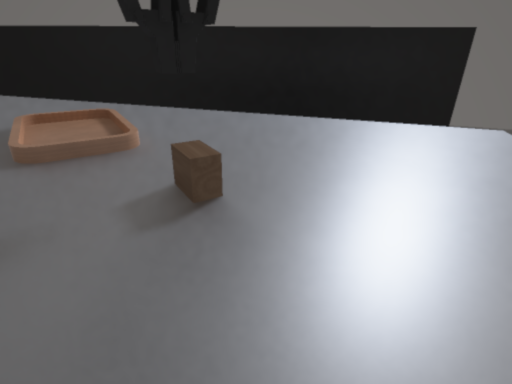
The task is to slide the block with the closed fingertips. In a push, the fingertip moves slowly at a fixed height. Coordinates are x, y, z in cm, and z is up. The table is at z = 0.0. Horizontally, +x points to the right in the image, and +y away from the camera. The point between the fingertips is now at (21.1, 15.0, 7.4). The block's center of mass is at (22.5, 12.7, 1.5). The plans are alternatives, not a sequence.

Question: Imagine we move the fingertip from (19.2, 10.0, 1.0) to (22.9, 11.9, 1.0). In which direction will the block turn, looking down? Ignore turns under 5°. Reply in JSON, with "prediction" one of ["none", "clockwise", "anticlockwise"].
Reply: {"prediction": "anticlockwise"}

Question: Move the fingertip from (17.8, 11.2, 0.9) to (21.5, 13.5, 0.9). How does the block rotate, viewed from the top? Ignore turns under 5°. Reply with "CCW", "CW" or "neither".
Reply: CW

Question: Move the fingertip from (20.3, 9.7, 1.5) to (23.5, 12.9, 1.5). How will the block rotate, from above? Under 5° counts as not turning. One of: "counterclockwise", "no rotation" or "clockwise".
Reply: counterclockwise

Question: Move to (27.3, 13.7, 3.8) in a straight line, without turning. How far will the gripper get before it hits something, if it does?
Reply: All the way

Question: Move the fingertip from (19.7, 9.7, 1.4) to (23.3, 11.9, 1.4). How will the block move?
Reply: It slides, and turns counterclockwise by about 55° (seen from above).

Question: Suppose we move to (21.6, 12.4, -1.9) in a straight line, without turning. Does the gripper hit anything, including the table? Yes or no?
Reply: Yes

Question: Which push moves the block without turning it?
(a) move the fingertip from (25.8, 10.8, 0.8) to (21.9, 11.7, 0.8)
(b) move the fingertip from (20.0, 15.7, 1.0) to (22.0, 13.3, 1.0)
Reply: (b)

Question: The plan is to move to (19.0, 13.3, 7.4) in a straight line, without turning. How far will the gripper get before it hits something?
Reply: All the way
